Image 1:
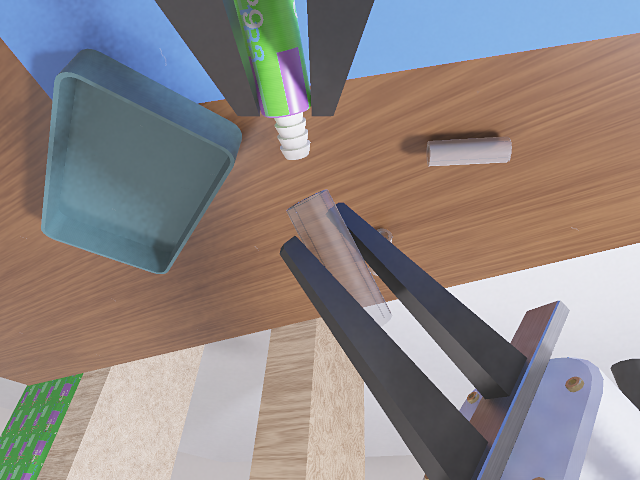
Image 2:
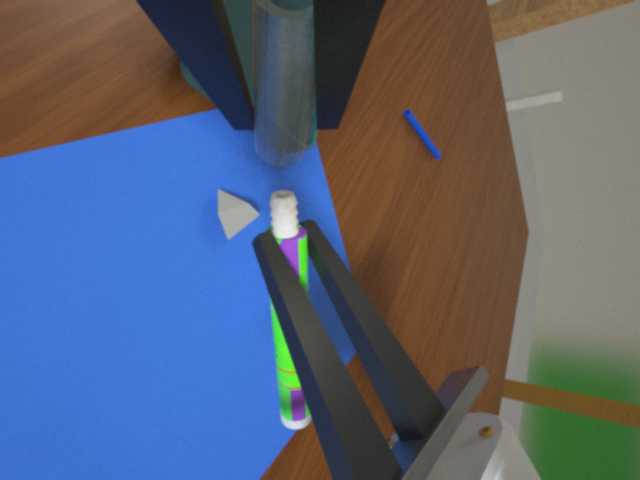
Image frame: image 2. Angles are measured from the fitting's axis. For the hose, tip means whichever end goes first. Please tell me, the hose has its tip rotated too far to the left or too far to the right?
Too far to the left.
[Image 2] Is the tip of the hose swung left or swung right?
It's swung left.
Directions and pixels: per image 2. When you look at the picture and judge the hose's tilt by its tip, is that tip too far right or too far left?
The tip is too far left.
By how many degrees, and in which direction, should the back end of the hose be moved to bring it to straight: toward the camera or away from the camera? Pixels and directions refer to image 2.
34°, away from the camera
